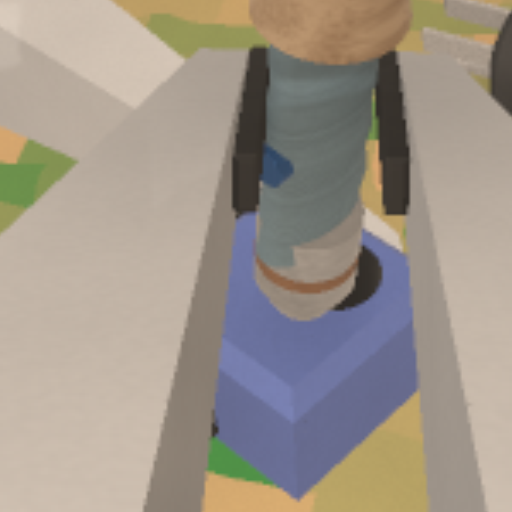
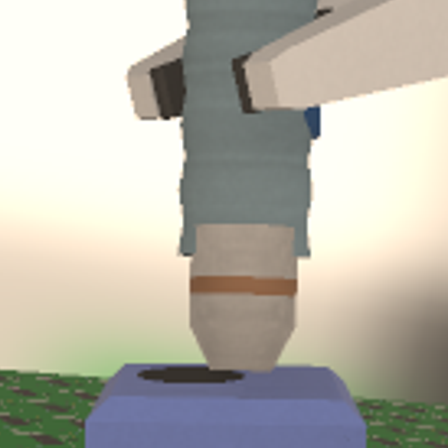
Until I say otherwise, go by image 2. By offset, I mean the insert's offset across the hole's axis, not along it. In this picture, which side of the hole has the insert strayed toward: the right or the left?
It has strayed toward the right.
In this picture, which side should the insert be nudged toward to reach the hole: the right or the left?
It should be nudged toward the left.
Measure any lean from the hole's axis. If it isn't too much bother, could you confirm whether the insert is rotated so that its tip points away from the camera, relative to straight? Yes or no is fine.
No
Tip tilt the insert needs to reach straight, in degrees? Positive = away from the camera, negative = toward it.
+8°
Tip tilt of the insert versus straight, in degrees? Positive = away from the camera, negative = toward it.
-8°
